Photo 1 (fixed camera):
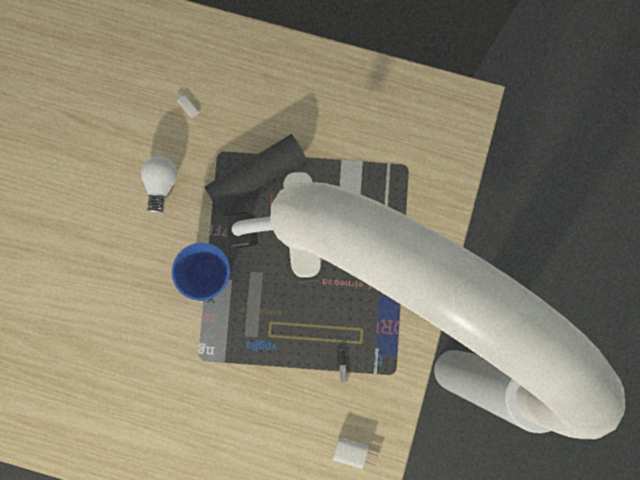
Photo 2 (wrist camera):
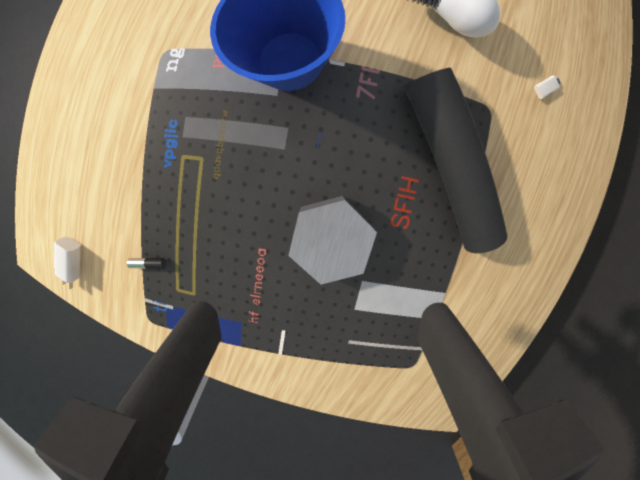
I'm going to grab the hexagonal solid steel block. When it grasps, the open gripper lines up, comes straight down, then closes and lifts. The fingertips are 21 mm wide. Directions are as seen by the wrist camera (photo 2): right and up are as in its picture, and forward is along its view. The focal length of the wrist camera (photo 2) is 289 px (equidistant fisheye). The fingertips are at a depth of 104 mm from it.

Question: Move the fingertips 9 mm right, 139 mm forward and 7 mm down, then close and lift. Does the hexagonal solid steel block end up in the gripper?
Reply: No.

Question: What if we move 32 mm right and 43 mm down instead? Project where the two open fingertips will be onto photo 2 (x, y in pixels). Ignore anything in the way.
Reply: (304, 421) and (474, 405)

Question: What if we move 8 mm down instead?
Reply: (222, 343) and (418, 344)

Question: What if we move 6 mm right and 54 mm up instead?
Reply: (233, 182) and (436, 185)

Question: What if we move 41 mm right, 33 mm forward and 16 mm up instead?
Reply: (324, 274) and (470, 272)
